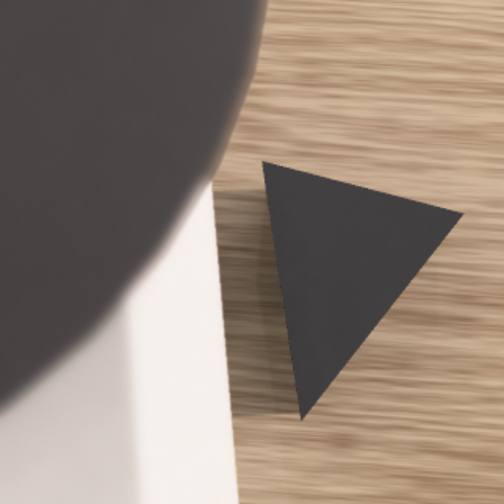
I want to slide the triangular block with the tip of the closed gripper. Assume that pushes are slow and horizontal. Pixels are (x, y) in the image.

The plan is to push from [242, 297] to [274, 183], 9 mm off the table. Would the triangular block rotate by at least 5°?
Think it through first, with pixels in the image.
In the image, it goes mostly up.
The center of mass is at [338, 270].
The push's line passes left of the center of mass.
Pushing up, left of the center of mass, turns it clockwise.
Answer: Yes
